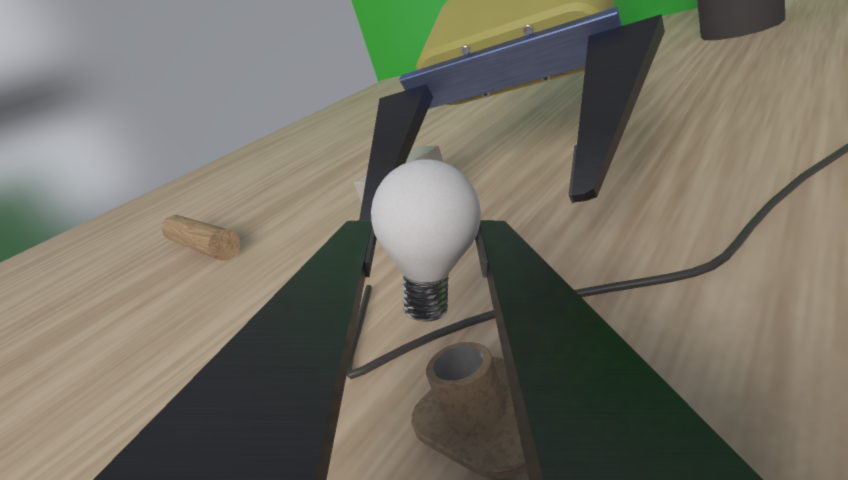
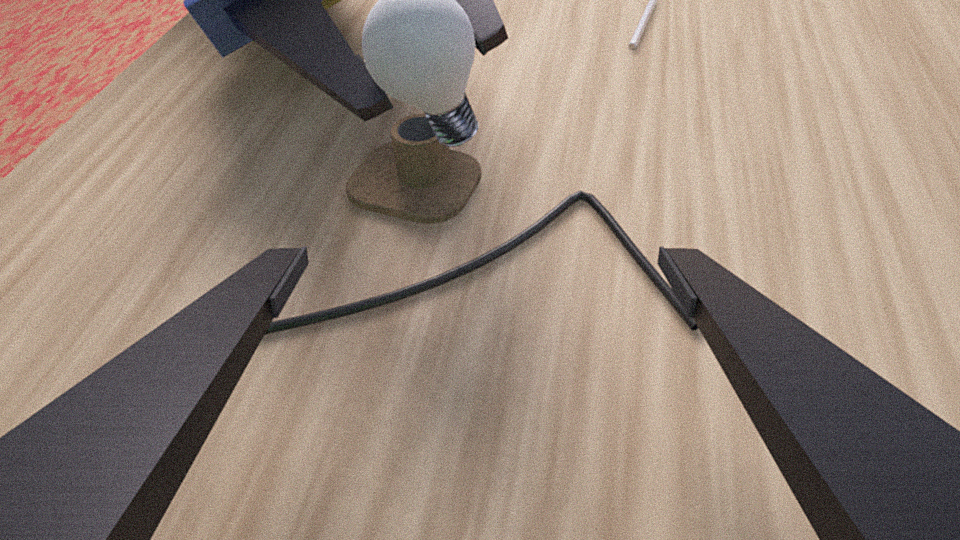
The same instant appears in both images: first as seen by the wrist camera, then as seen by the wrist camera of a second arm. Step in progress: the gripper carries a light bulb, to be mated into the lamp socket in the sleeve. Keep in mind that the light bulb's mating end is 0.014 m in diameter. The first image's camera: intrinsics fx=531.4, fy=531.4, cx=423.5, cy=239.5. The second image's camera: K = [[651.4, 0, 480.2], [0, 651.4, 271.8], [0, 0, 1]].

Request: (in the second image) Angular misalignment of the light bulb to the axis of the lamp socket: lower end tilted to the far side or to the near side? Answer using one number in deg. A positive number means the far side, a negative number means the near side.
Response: +5
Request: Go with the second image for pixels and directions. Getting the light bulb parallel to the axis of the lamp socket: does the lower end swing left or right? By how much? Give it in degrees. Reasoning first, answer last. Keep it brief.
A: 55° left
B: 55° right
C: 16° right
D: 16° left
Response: Lower end at (458, 132)
30 mm back along its center line: (421, 52)
If it were straight, that would be at (451, 41)
The difference has a component of 30.7 px left
At about 3.61 px/mm, that's 30.7 / 3.61 = 8.5 mm
Its rear end leans asin(8.5 / 30) = 16° that way, so its lower end points right
=> D
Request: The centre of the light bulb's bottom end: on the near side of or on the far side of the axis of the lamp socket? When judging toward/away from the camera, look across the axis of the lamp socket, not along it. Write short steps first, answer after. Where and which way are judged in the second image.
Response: The second image: lower end at (458, 132), lamp socket at (418, 128)
The first image: lower end at (425, 310), lamp socket at (457, 362)
Let g be the gap along the axis, d the offset away from the second image's camera, and s the offset to the right in the second image
s ≈ 12.6 mm
In the second image it looks -2.5 mm out along the axis: 0.84 g + 0.55 d - 0.02 s = -2.5
In the first image it looks 18.1 mm out along the axis: 0.8 g - 0.53 d + 0.27 s = 18.1
Solving: g = 7.8 mm, d = -16.0 mm
=> Near side
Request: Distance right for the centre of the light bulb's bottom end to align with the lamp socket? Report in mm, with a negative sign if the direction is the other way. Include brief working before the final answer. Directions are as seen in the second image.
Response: Lower end at (458, 132), lamp socket at (418, 128)
Gap along the axis ≈ 7.7 mm
Pushed straight in, it lands at (460, 152)
Its miss has a component of 38.4 px right
Scale that way ≈ 3.05 px/mm
Offset = 38.4 / 3.05 = 12.6 mm
=> -12.6
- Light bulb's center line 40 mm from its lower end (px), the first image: (426, 187)
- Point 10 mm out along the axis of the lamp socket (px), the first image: (448, 334)
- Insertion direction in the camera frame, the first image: [0.29, 0.87, 0.40]
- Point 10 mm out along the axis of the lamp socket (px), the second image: (415, 102)
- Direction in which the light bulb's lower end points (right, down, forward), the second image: [0.31, 0.58, 0.75]
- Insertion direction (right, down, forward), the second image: [0.04, 0.69, 0.72]
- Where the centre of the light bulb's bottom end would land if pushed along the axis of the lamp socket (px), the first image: (432, 330)
